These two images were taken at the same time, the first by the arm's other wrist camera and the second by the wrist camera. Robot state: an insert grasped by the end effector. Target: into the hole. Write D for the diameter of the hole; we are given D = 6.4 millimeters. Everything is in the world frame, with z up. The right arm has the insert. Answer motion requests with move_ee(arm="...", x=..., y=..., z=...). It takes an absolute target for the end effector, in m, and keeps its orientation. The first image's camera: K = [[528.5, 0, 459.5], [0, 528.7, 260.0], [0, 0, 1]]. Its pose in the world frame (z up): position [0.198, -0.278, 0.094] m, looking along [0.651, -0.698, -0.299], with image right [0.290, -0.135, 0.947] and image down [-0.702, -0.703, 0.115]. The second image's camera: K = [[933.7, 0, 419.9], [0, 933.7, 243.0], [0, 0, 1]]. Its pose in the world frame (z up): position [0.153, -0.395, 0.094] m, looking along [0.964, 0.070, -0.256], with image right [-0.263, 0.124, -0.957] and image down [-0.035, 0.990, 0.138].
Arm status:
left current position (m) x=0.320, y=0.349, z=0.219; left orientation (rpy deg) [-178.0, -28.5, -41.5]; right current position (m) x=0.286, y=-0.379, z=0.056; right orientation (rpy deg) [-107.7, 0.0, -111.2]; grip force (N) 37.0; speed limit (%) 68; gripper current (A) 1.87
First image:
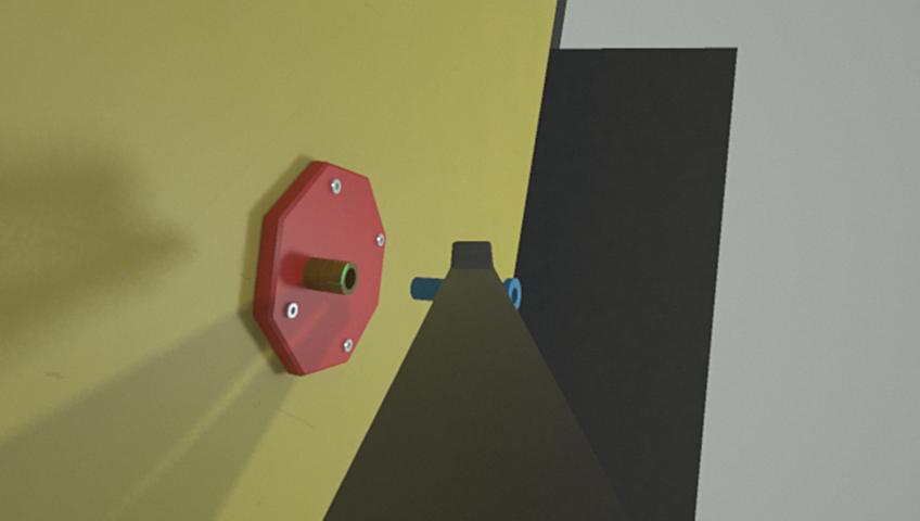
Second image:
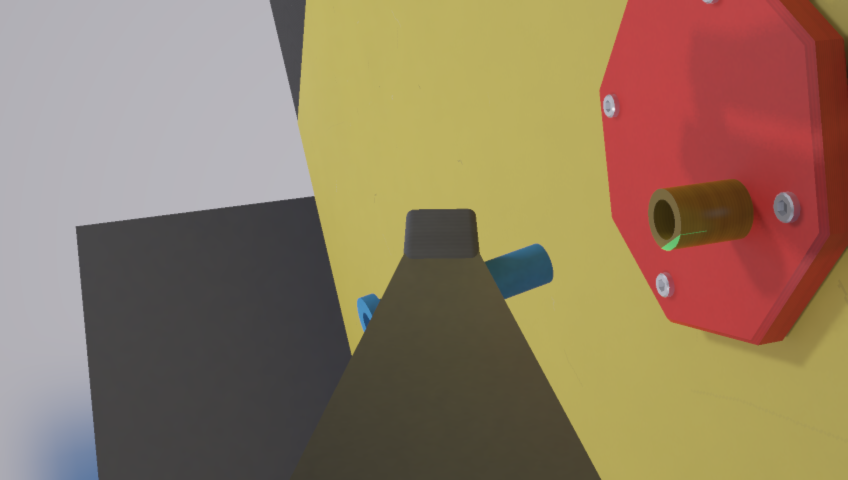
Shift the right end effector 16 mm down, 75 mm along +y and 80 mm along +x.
move_ee(arm="right", x=0.366, y=-0.304, z=0.040)
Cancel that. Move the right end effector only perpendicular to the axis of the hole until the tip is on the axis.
move_ee(arm="right", x=0.289, y=-0.382, z=0.056)
